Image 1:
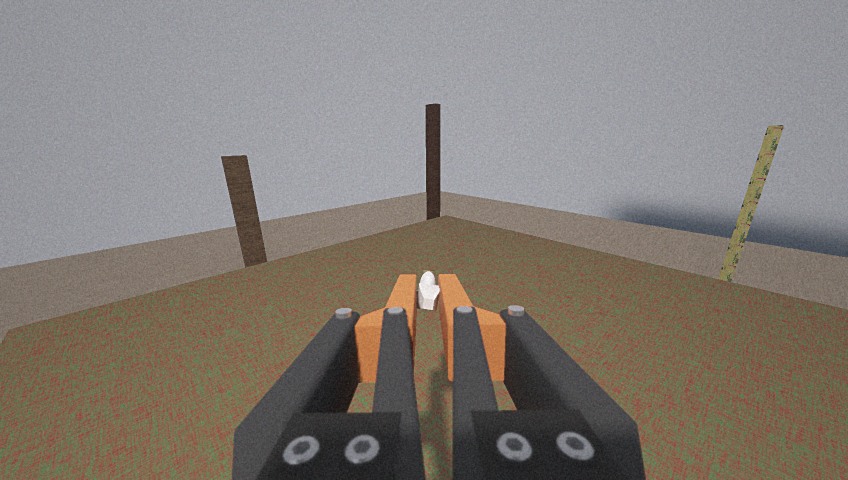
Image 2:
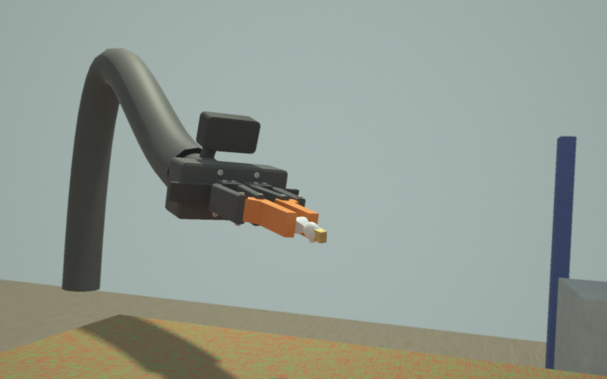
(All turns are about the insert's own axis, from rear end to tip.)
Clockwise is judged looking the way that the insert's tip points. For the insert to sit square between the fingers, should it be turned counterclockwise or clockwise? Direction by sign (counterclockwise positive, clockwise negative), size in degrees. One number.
+9
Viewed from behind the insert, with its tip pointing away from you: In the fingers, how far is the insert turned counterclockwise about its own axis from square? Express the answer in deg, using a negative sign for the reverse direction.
-9
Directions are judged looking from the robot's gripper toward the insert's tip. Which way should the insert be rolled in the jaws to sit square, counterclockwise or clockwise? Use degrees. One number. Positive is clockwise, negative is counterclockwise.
-9
